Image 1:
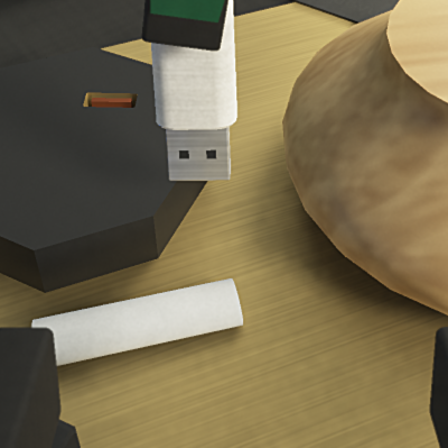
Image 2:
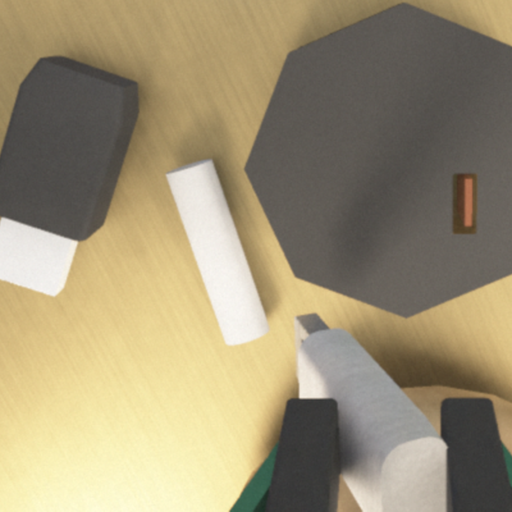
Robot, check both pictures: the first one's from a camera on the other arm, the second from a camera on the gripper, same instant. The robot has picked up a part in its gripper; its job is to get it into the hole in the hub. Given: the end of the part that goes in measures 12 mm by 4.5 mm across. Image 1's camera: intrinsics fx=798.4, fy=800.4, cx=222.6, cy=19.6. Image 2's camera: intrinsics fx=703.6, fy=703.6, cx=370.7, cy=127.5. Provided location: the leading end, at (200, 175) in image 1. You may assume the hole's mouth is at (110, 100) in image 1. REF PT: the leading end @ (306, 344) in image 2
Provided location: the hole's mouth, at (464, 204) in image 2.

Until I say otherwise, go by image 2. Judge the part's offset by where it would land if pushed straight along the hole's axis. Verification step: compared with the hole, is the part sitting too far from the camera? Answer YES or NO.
YES
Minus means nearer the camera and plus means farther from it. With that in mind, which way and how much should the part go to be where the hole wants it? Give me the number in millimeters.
-20.1 mm
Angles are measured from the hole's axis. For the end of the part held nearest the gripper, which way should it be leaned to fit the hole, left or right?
left
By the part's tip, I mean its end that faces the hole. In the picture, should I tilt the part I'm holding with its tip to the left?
No
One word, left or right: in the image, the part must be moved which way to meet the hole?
right
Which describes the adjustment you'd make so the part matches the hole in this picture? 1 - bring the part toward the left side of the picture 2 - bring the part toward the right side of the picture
2
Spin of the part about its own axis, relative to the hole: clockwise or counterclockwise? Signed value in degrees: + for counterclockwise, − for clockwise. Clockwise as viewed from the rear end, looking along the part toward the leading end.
0
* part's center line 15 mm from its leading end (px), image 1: (196, 105)
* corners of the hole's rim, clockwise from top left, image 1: (86, 92), (137, 93), (134, 107), (82, 106)
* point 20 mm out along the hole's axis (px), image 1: (100, 33)
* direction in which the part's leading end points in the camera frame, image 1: [0.04, 0.96, 0.29]
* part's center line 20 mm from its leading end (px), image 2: (341, 391)
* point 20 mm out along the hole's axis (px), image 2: (483, 235)
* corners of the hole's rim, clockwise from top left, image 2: (452, 173), (477, 173), (476, 233), (452, 234)
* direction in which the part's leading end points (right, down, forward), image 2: [-0.37, -0.10, 0.92]
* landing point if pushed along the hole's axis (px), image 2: (309, 323)
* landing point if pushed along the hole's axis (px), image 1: (201, 206)
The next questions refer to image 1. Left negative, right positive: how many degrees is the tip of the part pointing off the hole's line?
-2°
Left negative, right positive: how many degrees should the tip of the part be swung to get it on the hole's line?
2°
